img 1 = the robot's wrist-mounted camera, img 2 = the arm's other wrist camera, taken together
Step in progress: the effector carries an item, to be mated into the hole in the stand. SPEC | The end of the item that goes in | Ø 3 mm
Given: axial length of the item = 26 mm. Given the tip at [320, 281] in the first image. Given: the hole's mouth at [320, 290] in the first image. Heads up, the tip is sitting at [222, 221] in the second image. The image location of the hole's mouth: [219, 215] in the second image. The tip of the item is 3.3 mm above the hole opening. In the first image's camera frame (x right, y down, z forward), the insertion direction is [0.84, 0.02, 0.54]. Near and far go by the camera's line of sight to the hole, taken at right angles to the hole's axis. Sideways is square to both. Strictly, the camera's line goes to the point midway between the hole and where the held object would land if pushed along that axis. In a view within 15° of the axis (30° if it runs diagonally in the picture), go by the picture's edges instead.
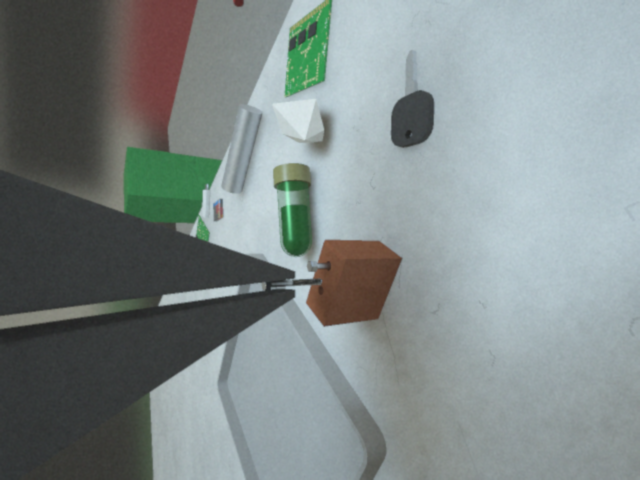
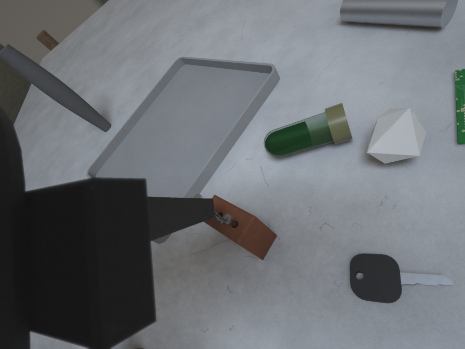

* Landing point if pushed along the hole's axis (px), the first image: [326, 281]
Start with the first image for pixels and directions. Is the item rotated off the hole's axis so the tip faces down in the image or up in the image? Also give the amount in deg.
0 degrees
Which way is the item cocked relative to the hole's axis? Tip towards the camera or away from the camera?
Towards
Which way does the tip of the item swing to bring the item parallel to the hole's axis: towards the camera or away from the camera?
Away
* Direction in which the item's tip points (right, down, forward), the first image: [0.89, 0.01, 0.45]
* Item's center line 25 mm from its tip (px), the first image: [265, 284]
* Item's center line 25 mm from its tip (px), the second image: [197, 198]
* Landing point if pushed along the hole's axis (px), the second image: [225, 223]
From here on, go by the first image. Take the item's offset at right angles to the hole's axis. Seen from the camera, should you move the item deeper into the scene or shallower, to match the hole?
Deeper
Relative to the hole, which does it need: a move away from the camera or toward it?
away
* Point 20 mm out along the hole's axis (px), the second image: [200, 201]
